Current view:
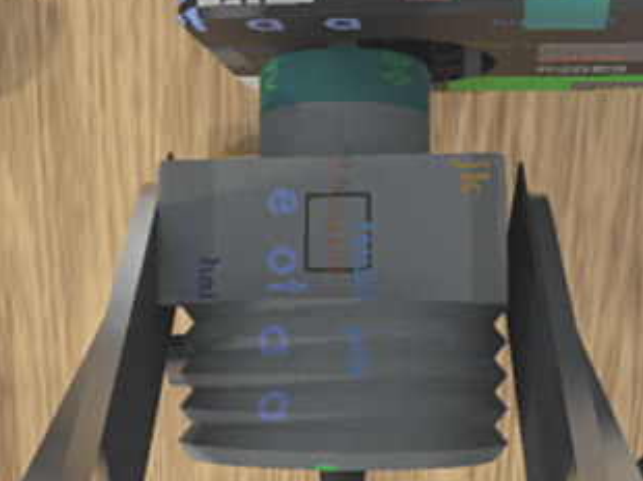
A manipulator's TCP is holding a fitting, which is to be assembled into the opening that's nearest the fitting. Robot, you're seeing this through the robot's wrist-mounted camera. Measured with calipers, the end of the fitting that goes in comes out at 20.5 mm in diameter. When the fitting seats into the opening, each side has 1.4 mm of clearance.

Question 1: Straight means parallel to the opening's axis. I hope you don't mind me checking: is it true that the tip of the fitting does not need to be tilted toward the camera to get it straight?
No

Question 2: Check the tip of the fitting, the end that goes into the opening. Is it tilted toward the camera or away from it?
Away from it

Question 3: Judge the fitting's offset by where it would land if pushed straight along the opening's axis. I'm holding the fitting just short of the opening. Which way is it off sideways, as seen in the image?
Left.

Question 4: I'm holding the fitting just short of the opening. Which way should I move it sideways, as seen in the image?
Right.

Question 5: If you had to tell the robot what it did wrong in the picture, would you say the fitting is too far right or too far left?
I'd say it's too far left.
